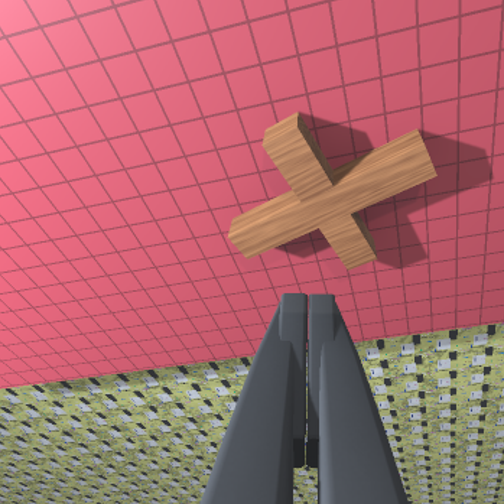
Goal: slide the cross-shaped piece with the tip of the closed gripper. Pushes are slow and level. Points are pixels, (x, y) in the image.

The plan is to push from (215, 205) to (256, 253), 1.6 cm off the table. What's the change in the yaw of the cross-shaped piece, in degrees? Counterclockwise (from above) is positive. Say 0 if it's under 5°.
23
